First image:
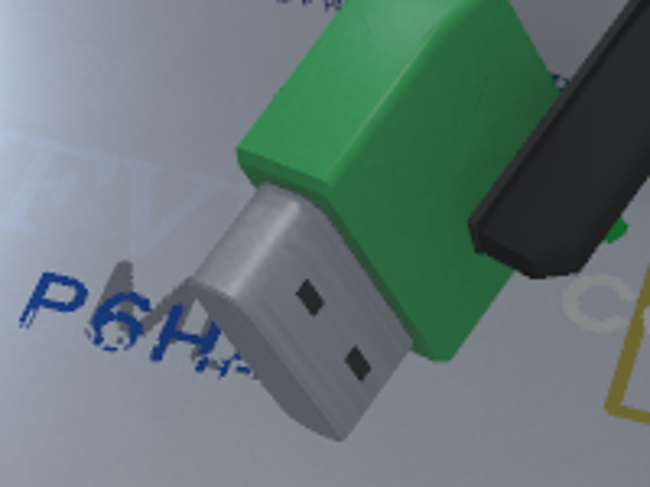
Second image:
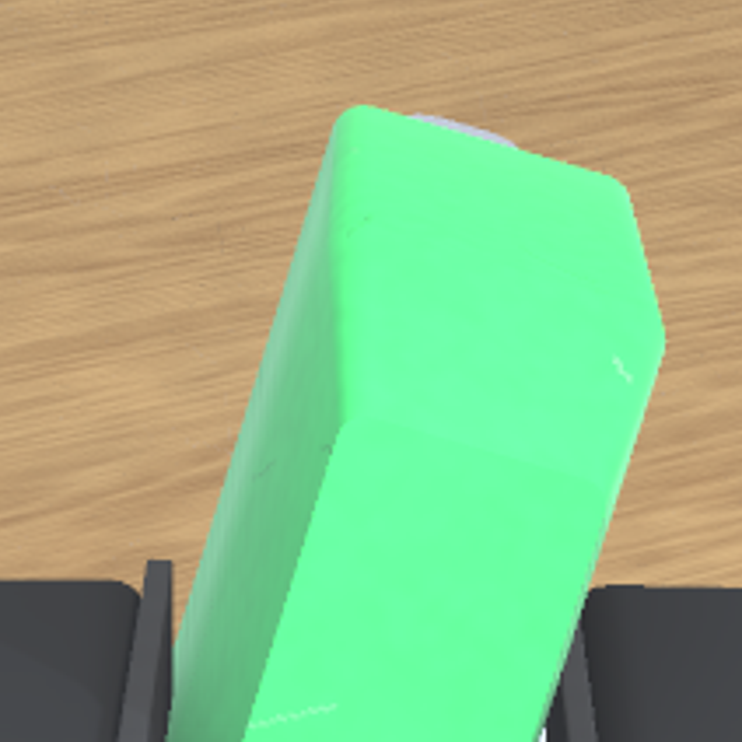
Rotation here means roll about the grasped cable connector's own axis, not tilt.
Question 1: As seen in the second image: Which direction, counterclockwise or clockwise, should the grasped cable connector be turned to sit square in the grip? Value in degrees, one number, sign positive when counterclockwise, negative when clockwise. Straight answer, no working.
16
